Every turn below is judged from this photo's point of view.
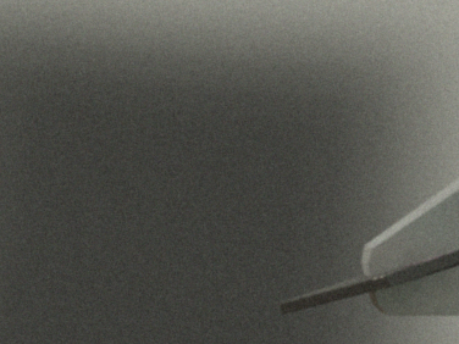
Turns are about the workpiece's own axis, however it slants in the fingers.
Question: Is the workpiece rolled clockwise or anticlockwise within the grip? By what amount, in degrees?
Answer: 8° anticlockwise

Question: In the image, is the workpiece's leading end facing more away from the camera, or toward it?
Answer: Toward

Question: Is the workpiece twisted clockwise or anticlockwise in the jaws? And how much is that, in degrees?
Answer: 8° anticlockwise
